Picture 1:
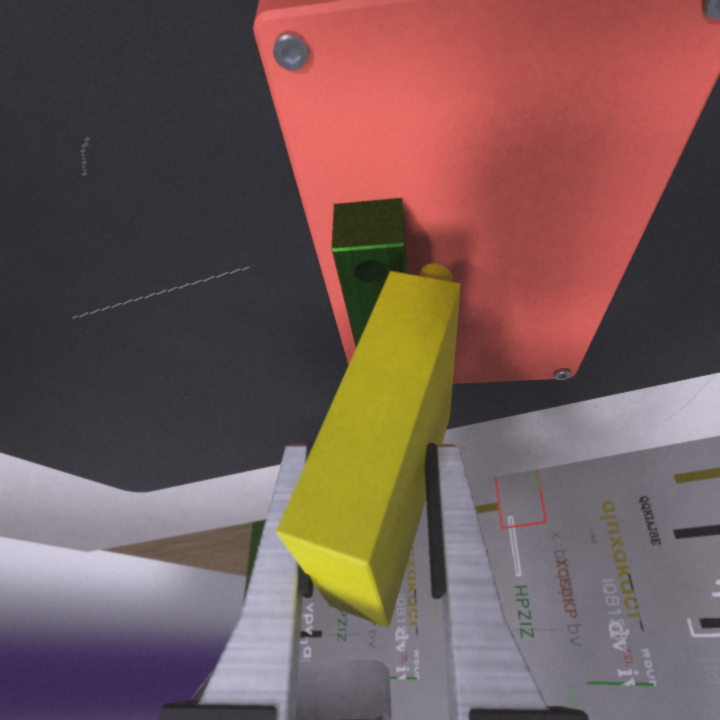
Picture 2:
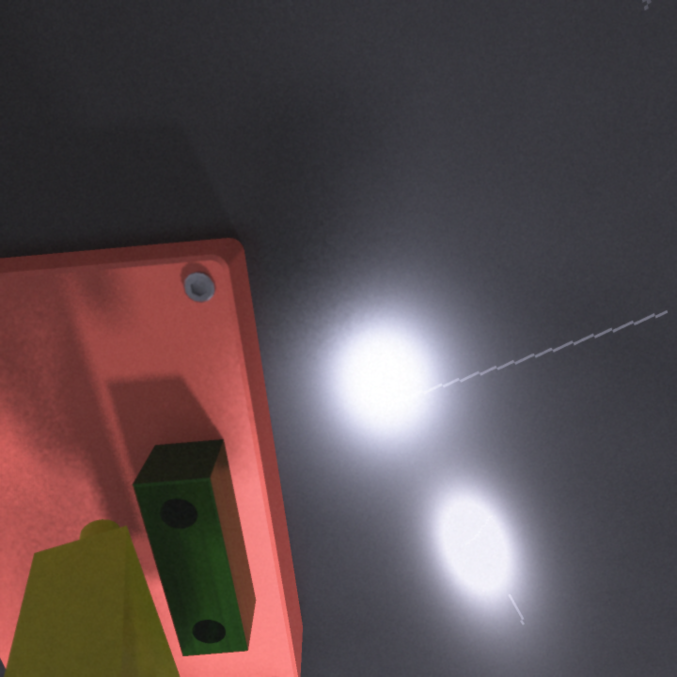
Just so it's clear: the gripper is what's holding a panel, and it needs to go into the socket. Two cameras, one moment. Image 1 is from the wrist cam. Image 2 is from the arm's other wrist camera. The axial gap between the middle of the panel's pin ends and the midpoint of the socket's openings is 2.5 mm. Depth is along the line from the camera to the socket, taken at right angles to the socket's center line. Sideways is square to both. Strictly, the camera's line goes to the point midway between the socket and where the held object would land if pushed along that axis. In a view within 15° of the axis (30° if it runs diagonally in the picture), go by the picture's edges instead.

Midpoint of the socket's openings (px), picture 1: (378, 315)
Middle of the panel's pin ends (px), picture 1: (435, 323)
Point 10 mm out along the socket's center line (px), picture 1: (378, 351)
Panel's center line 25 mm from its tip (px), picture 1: (405, 412)
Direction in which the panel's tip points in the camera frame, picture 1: [0.34, -0.78, 0.53]
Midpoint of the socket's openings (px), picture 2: (194, 576)
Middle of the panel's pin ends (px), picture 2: (123, 588)
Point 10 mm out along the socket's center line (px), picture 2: (181, 621)
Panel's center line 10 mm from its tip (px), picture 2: (121, 635)
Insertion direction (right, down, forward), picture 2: [-0.03, -0.36, 0.93]
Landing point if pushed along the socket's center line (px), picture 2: (128, 578)
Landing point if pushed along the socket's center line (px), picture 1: (435, 314)
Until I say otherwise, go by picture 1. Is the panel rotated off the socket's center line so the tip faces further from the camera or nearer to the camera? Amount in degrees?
5 deg further
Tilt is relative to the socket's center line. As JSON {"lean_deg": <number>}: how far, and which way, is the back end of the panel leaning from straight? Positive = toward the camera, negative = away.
{"lean_deg": 5}
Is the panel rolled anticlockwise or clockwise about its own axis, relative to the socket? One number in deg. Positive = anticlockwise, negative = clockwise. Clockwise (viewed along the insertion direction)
0
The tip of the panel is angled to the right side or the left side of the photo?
It is angled to the right side.
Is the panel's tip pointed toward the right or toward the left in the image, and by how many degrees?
Toward the right, 18°
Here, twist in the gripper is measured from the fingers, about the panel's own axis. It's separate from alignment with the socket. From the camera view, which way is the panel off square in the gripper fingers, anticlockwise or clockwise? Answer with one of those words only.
anticlockwise
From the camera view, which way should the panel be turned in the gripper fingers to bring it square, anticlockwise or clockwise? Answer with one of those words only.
clockwise
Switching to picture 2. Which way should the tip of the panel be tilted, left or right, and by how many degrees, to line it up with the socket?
Right, 19 degrees
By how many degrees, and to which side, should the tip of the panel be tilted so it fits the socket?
19° to the right
